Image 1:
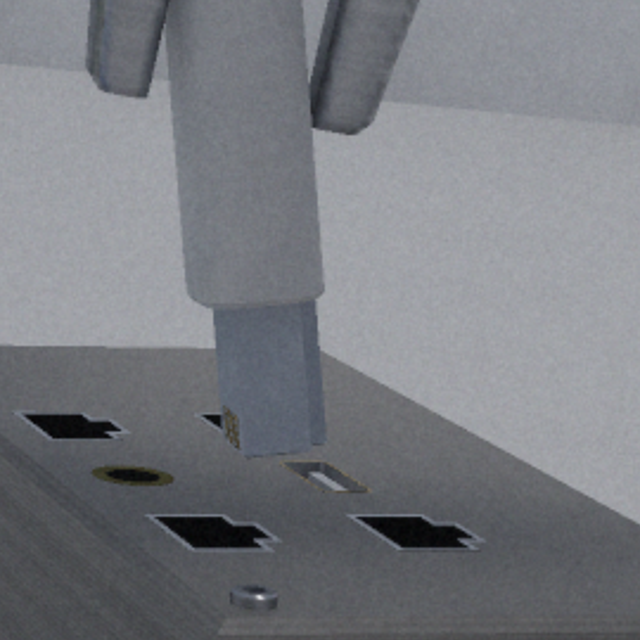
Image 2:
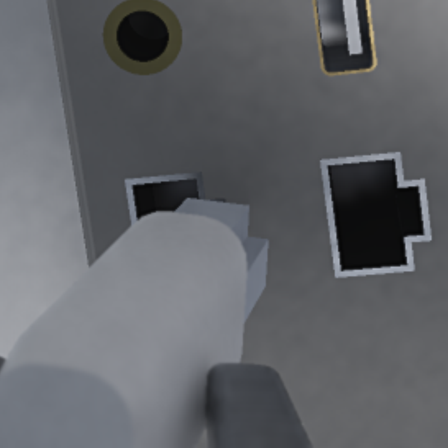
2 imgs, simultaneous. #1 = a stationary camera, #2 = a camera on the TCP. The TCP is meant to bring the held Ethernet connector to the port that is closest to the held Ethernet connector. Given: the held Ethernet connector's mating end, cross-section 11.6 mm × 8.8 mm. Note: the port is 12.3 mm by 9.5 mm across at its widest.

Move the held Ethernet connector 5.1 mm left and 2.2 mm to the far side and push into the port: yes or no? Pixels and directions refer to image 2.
No. Swing the held Ethernet connector's rear end 9° right and 3° to the far side, pivoting on its tip. Twist it 10° counterclockwise, as seen from its rear end. Then make that move, and slide it straight in.
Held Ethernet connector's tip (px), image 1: [266, 446]
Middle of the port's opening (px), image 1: [208, 532]
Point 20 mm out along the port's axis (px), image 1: [225, 335]
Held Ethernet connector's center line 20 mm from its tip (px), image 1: [250, 246]
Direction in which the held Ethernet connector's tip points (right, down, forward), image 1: [0.10, 0.99, 0.12]
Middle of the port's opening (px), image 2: [171, 233]
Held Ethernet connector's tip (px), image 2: [215, 254]
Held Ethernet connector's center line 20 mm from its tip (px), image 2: [170, 316]
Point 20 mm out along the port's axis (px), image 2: [153, 307]
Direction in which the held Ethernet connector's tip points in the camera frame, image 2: [0.28, -0.08, 0.96]
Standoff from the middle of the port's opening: 8.7 mm
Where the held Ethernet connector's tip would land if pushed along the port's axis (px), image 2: [220, 225]
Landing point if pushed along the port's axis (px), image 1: [258, 531]
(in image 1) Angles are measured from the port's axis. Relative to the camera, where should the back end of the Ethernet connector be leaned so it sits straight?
Toward the camera
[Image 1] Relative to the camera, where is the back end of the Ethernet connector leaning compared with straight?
Away from the camera
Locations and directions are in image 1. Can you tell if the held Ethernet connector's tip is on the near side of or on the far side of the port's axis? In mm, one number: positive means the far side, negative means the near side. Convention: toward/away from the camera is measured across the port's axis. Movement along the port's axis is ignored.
2.5
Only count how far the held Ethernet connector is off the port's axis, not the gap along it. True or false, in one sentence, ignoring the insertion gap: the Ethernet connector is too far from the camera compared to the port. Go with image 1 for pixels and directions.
True, it is too far from the camera.
